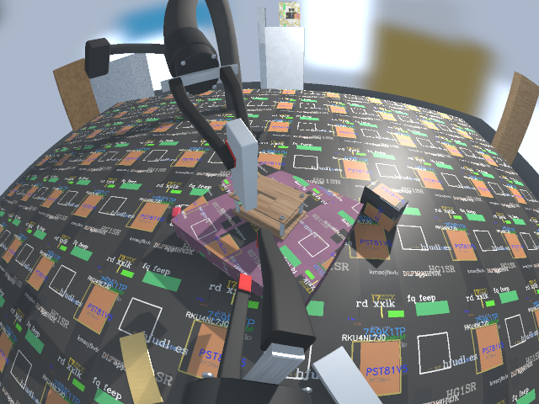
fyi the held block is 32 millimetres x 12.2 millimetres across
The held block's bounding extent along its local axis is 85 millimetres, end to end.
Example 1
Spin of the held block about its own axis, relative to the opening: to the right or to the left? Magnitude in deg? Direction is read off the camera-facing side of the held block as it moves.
left, 27°
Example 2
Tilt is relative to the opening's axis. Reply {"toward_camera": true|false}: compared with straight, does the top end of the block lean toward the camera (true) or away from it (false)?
{"toward_camera": true}
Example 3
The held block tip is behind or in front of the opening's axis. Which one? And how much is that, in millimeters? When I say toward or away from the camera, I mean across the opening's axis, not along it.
in front, 18.0 mm
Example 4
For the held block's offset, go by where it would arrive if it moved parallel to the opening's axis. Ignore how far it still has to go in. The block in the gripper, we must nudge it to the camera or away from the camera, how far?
Away from the camera, 18.0 mm.
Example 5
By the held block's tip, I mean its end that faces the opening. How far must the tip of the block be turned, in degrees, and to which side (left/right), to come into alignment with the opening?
3 degrees, right
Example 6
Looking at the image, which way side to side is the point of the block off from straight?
Left
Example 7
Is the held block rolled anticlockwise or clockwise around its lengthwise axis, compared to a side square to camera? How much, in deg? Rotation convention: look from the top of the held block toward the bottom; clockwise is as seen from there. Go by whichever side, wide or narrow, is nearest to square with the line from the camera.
anticlockwise, 21°
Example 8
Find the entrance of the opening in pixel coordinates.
(259, 196)
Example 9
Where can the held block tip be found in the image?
(244, 197)
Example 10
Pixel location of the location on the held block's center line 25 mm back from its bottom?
(243, 182)
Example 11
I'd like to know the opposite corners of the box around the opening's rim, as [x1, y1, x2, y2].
[244, 188, 275, 206]
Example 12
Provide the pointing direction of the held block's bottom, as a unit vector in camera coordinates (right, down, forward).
[-0.03, 0.55, 0.83]
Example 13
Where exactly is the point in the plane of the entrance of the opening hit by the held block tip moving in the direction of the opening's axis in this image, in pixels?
(246, 209)
